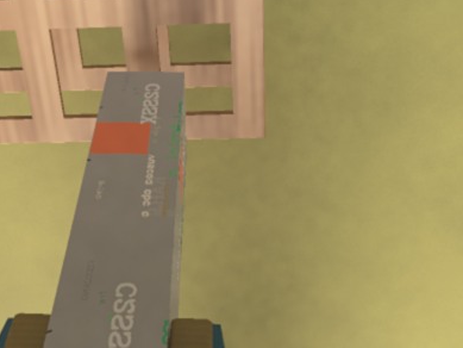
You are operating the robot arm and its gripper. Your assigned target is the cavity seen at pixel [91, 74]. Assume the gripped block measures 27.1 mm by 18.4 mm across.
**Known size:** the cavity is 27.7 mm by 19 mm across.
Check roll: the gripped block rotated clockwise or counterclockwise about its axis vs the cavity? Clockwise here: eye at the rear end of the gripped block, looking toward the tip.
Clockwise
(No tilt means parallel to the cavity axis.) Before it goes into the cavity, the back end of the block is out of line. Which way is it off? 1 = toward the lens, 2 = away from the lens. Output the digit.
2
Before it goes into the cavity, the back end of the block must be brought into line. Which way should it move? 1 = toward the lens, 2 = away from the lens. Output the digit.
1
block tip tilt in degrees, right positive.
-2
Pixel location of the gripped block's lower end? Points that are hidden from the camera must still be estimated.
x=148, y=113
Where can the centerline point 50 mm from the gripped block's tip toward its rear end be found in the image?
x=124, y=297
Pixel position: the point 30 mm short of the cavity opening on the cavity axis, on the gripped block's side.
x=67, y=145
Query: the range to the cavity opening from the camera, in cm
17.3 cm
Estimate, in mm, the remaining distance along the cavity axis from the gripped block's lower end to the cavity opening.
11.9 mm
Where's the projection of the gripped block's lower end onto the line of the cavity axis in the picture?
x=82, y=99
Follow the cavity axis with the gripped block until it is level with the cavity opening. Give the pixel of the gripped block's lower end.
x=153, y=87
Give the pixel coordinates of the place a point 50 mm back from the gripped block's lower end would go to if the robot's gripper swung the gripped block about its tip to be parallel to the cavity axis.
x=120, y=277
